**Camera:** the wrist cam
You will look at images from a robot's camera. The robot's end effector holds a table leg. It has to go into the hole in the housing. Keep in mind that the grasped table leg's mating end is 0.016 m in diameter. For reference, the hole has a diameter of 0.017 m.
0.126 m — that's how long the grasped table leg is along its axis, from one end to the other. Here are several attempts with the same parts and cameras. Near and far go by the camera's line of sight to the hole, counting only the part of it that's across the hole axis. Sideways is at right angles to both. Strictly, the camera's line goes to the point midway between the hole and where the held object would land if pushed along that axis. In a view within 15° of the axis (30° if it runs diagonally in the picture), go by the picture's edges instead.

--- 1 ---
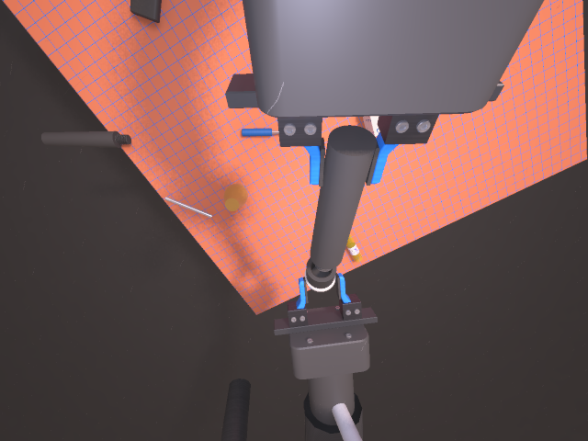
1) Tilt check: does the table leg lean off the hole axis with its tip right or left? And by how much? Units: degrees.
1° left
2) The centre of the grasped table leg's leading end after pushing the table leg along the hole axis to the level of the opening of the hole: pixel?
(323, 265)

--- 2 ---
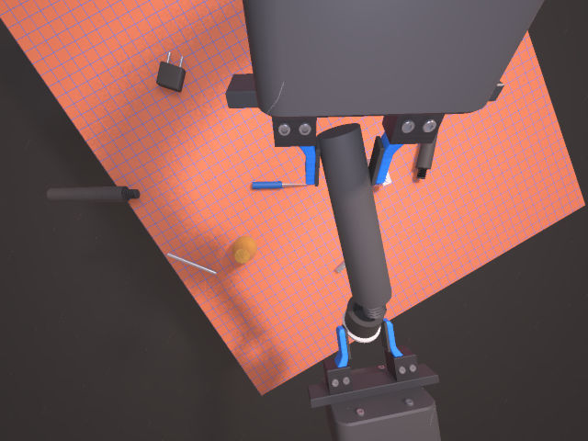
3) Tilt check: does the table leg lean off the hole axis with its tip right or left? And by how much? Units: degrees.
20° right
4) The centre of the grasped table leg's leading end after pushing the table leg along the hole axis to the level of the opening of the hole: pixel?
(374, 311)

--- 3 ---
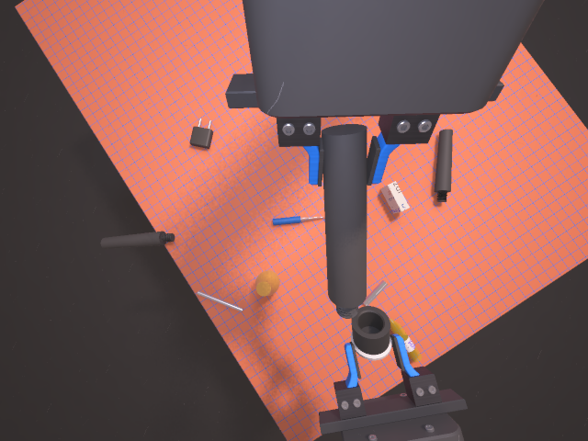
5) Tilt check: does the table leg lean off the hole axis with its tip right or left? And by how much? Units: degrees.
3° left
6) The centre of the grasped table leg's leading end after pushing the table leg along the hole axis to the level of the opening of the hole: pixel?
(347, 313)

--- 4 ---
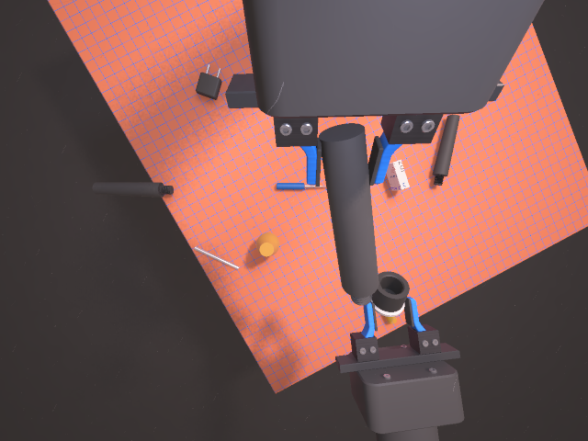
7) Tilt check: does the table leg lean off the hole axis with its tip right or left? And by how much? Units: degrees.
11° right
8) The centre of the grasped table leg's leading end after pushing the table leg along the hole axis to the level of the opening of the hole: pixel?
(361, 298)

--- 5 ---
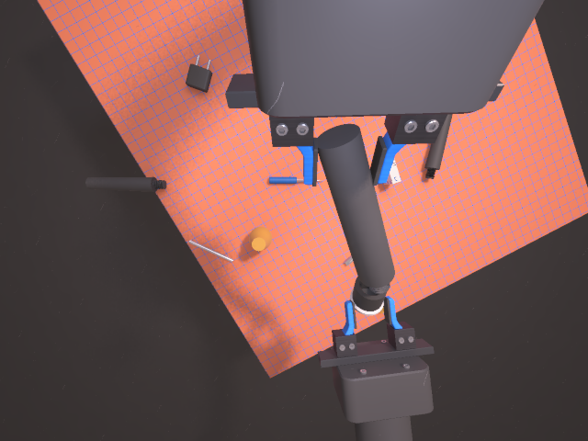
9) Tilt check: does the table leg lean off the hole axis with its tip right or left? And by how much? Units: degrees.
18° right
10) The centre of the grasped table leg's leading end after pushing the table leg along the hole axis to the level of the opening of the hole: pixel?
(375, 295)

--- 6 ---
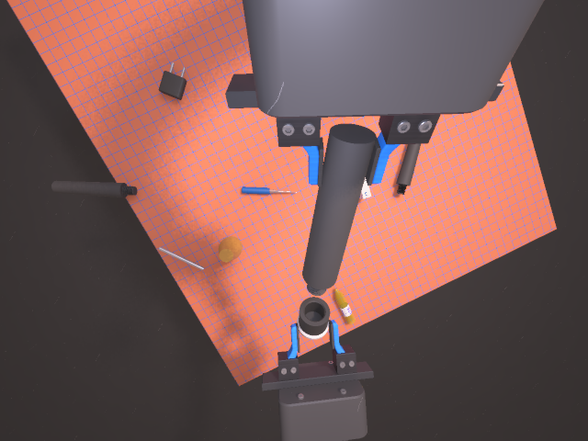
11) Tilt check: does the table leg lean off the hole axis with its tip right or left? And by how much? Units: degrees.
3° left
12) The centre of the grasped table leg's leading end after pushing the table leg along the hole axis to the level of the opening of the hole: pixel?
(314, 304)
